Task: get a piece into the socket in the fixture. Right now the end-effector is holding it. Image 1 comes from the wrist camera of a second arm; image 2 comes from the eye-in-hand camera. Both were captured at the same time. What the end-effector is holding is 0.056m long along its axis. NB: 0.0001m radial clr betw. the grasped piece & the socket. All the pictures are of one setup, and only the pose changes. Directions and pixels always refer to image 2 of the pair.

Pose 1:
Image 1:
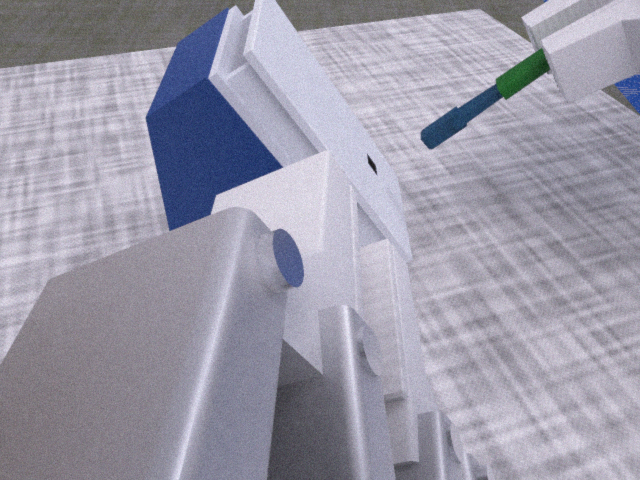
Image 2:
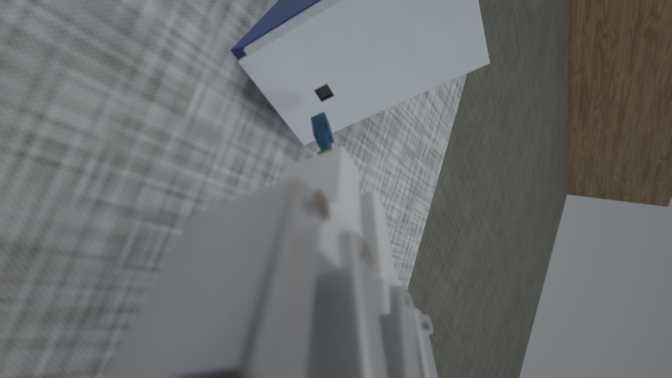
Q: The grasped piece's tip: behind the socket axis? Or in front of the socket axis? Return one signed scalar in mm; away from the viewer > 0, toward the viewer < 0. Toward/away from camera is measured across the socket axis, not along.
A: 0
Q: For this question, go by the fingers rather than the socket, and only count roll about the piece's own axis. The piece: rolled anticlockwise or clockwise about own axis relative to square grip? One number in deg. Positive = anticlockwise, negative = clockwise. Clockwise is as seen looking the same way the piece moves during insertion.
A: -9

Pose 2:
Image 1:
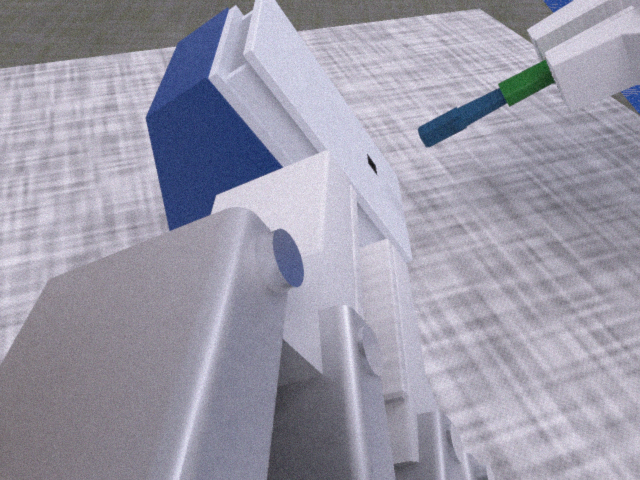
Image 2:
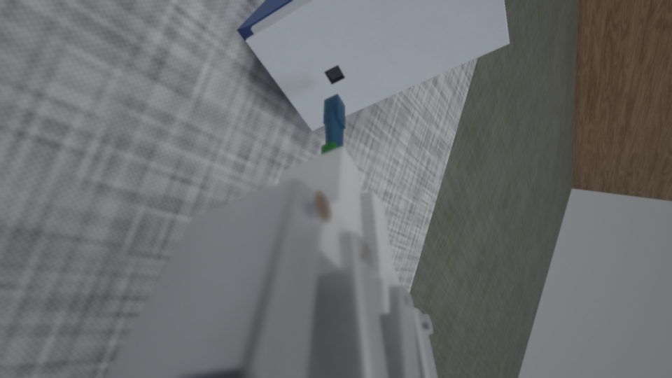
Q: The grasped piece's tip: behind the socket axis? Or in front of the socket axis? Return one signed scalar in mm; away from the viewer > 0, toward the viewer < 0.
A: 0
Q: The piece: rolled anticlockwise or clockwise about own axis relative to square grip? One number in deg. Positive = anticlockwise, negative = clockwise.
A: 0

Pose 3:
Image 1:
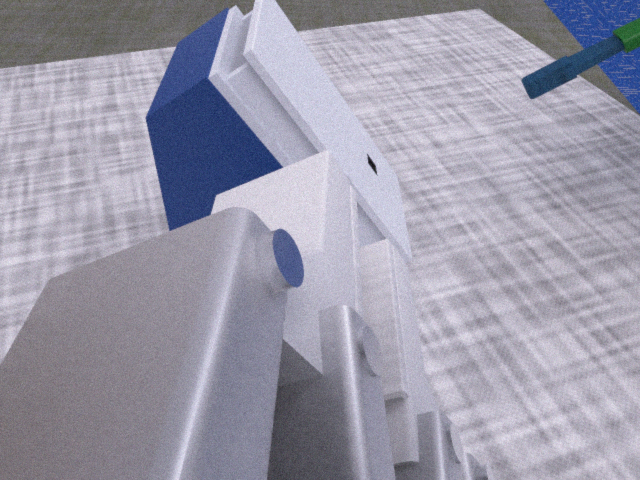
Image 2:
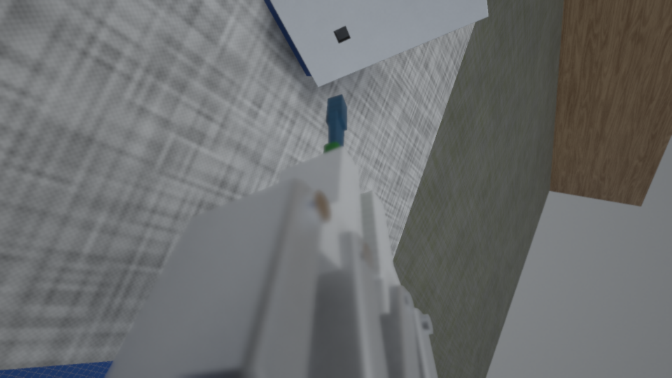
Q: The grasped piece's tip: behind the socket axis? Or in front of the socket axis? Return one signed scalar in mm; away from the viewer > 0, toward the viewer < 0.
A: 1
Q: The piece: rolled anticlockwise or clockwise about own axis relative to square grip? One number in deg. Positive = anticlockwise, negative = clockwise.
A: -8

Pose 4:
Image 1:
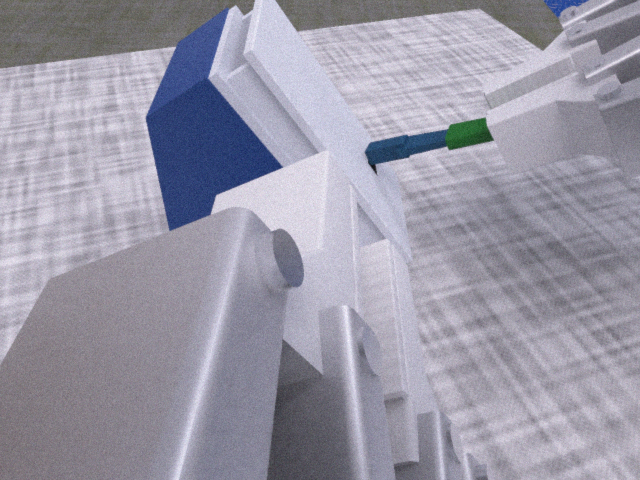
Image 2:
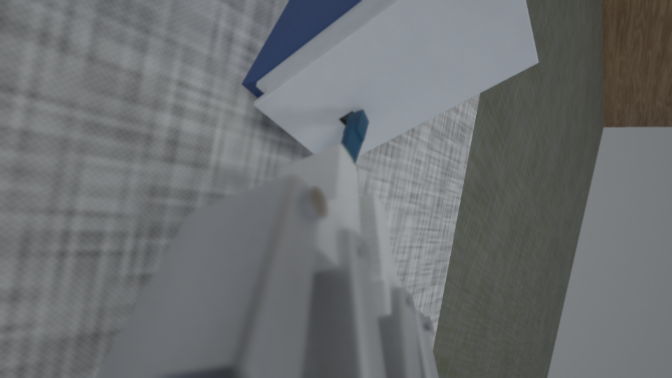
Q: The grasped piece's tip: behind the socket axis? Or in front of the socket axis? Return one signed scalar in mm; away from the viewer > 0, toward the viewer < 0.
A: -2
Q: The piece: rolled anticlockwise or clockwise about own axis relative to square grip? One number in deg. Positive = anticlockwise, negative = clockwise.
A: 0
